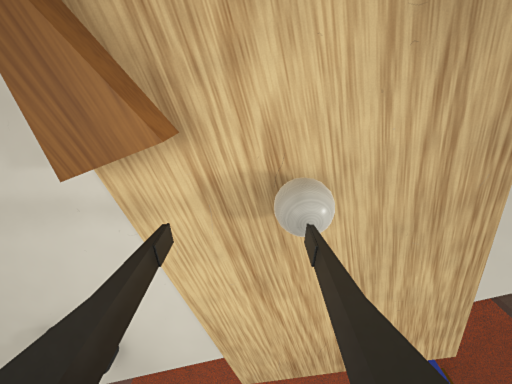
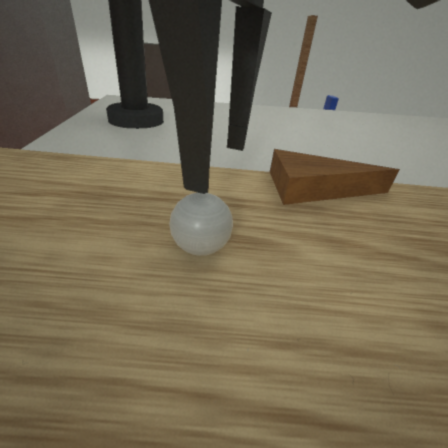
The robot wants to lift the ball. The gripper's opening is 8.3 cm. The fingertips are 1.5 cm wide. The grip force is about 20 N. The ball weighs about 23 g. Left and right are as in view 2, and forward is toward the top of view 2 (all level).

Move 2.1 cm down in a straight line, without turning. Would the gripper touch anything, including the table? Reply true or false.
true
